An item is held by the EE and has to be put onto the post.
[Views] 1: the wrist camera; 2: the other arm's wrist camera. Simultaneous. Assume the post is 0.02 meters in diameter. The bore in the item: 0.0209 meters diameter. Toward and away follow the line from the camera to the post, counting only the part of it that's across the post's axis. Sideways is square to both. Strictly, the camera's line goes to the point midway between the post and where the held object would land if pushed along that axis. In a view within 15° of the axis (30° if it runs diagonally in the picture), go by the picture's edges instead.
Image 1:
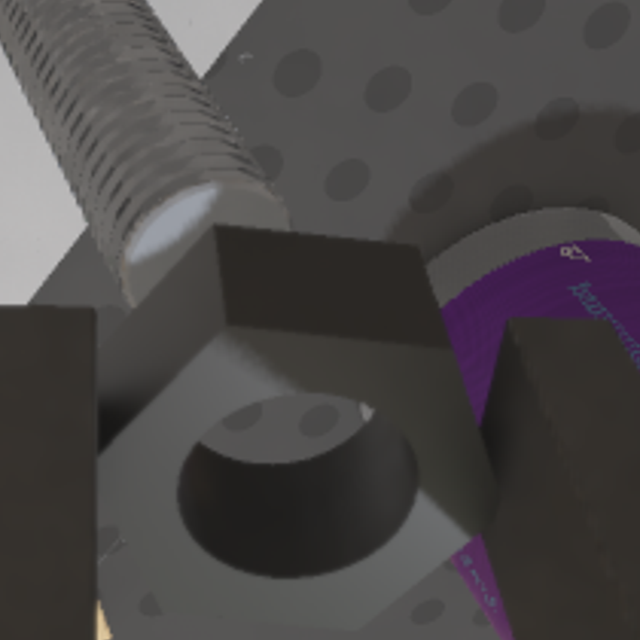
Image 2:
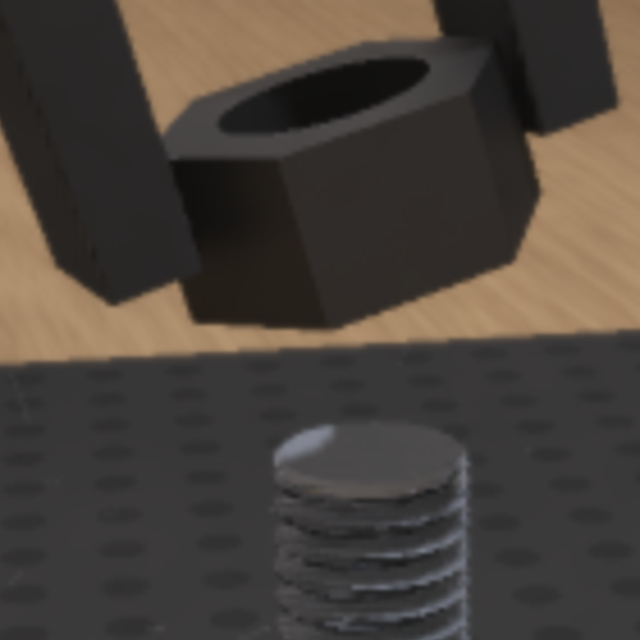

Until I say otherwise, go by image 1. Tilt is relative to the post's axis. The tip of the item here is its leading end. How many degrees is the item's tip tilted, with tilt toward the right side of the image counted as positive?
12°
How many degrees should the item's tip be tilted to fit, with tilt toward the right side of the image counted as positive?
-12°
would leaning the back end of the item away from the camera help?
yes
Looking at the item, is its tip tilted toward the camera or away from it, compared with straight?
away
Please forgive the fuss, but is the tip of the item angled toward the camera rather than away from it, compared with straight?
No
